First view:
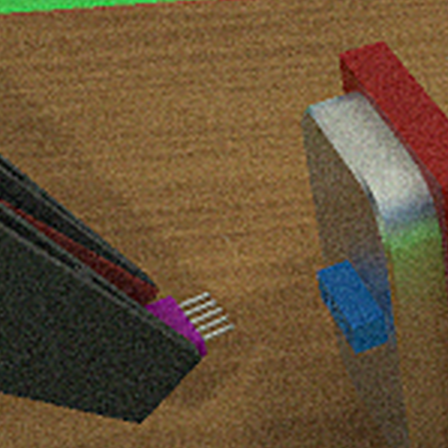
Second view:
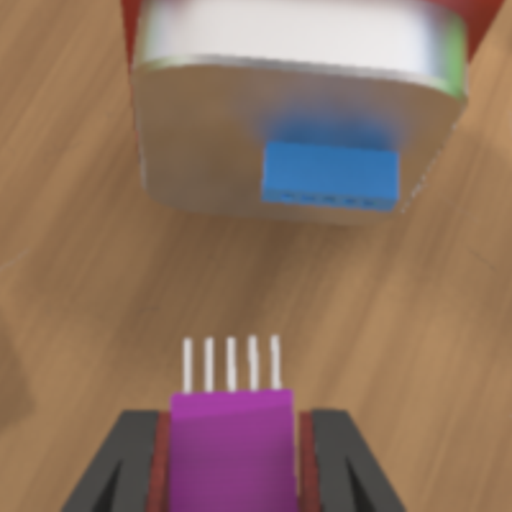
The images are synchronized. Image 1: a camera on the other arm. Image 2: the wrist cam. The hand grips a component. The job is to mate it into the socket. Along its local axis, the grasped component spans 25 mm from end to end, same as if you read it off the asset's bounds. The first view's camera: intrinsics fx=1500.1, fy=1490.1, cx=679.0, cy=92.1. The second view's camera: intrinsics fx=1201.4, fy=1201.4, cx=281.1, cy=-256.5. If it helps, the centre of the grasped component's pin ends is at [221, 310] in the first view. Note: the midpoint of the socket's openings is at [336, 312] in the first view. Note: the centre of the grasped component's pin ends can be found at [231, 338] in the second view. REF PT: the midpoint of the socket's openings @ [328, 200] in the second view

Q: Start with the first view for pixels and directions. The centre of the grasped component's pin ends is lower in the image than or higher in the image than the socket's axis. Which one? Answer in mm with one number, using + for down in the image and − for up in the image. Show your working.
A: Tip at [221, 310], socket at [336, 312]
Gap along the axis ≈ 16.3 mm
Pushed straight in, it lands at [313, 277]
Its miss has a component of 40.6 px up in the image
Scale that way ≈ 5.81 px/mm
Offset = 40.6 / 5.81 = 7.0 mm
So: -7.0

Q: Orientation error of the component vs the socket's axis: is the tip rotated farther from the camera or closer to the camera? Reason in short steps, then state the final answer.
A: If it were straight, the component would be seen about 83° from end-on
It's seen about 78° from end-on
Its back end leans 83 - 78 = 5° closer to the camera, so its tip points farther from the camera
So: Farther

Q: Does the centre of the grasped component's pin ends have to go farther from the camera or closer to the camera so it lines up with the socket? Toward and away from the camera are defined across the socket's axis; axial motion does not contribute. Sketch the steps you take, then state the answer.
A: The first view: tip at [221, 310], socket at [336, 312]
The second view: tip at [231, 338], socket at [328, 200]
Let g be the gap along the axis, d the offset away from the first view's camera, and s the offset downward in the first view
s ≈ -7.0 mm
In the first view it looks 17.5 mm out along the axis: 0.98 g + 0.19 d = 17.5
In the second view it looks -10.7 mm across the axis (right is positive): -0.79 d + 0.61 s = -10.7
Solving: g = 16.3 mm, d = 8.1 mm
So: Closer

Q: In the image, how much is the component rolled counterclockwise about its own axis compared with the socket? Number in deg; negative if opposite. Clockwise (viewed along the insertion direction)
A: +2

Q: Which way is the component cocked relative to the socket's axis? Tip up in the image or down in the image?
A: Up

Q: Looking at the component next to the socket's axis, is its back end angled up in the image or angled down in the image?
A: Down
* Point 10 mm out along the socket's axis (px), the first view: [278, 333]
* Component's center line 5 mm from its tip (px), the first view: [193, 322]
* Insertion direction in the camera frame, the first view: [0.85, -0.29, 0.44]
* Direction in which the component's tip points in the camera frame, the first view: [0.79, -0.34, 0.51]
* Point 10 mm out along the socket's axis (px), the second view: [325, 286]
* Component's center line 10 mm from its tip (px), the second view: [232, 437]
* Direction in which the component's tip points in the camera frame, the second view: [-0.04, -0.82, 0.57]
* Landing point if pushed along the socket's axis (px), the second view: [242, 193]

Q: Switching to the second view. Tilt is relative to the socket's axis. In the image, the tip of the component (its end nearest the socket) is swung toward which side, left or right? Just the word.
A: left

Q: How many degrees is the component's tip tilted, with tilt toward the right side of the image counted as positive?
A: -6°
